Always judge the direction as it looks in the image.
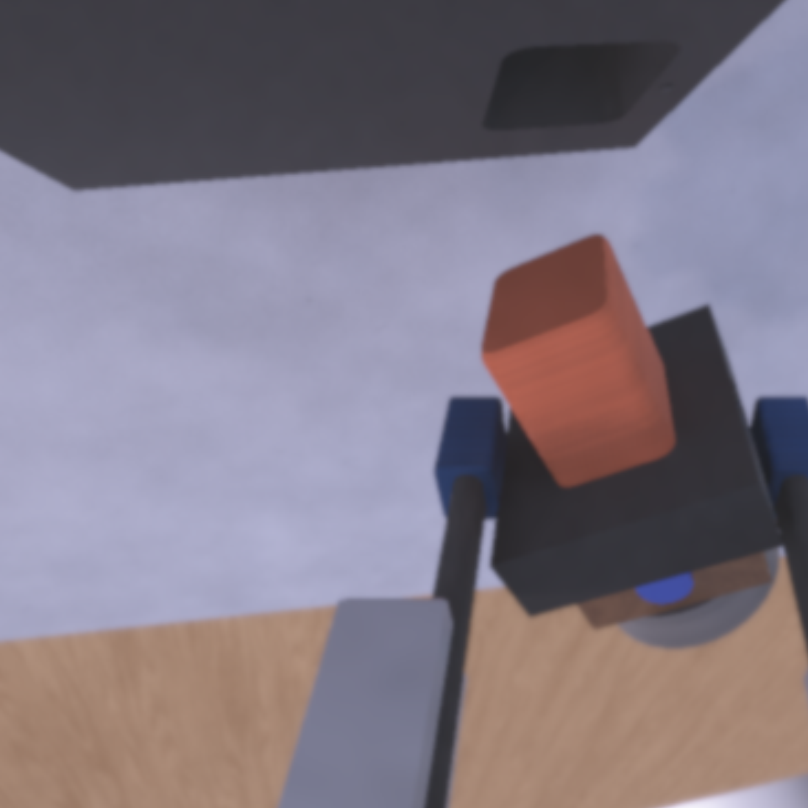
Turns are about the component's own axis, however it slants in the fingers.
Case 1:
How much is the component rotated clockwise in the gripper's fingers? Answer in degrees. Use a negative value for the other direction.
-1
